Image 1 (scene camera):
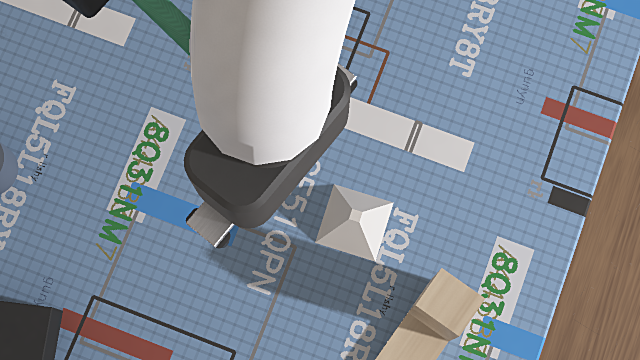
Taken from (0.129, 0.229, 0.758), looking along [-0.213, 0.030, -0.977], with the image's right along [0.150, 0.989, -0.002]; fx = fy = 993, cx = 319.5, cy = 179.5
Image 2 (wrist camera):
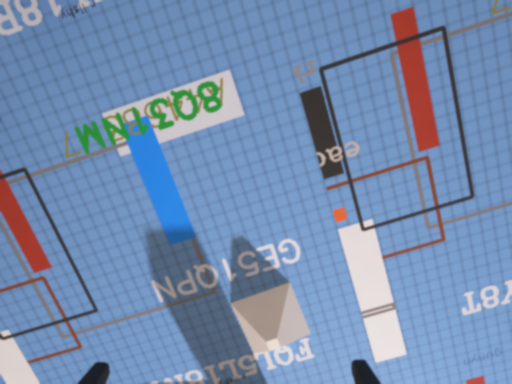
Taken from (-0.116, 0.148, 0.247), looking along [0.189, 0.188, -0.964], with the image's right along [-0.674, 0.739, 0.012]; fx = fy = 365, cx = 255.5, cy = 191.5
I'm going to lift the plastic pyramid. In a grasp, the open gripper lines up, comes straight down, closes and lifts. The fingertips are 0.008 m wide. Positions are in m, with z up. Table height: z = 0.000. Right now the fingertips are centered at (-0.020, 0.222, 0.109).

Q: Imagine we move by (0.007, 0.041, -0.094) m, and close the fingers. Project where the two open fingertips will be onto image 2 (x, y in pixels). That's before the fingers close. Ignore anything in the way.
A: (199, 310) and (349, 309)

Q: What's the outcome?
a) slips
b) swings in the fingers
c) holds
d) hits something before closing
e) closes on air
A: a

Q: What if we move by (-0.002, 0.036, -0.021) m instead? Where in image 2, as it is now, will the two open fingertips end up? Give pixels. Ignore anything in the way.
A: (183, 374) and (391, 372)
